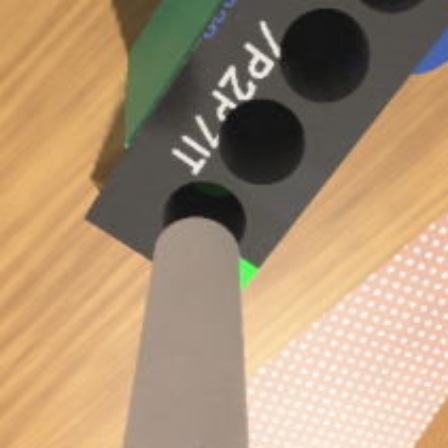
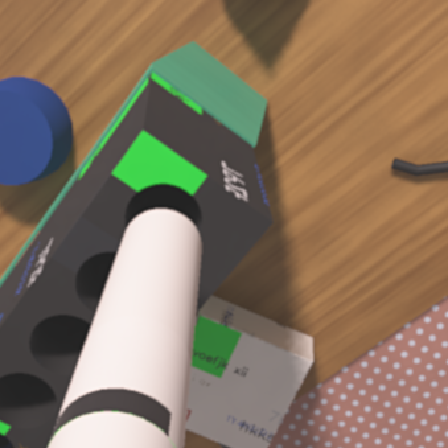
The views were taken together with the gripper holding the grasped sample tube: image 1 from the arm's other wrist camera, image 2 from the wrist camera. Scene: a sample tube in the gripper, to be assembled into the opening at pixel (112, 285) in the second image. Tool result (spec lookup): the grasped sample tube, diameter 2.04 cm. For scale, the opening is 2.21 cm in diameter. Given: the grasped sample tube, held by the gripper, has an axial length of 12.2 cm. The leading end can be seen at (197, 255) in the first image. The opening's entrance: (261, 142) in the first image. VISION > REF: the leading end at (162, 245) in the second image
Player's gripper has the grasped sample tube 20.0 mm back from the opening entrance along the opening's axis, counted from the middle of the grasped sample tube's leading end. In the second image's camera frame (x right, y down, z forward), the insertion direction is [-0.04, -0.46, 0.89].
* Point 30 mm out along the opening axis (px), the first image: (259, 178)
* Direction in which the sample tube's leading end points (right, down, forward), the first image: [-0.09, -0.51, 0.86]
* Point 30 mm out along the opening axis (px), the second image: (103, 338)
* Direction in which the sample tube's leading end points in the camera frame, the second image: [0.02, -0.41, 0.91]
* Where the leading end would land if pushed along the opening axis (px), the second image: (164, 215)
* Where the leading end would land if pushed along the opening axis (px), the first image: (203, 226)

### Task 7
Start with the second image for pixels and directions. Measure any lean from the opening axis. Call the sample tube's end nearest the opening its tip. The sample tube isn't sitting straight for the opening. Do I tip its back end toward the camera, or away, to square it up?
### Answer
Away

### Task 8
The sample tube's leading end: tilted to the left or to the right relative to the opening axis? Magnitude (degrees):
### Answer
3.8 deg right

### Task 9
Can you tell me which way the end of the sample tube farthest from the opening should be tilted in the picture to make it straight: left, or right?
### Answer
Right

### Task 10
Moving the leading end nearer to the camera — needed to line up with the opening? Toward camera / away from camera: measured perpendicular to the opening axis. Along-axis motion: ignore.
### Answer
No

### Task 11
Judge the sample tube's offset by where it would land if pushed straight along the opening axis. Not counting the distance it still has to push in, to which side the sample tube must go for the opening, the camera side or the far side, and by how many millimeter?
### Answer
To the far side, 24 mm.

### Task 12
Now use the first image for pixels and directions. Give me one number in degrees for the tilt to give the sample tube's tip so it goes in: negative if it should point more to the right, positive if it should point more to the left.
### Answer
-3.9°

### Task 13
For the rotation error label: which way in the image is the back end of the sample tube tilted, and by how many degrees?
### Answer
Right, 3.9°

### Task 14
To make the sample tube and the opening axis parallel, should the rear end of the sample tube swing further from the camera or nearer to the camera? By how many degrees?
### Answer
2.6 deg nearer
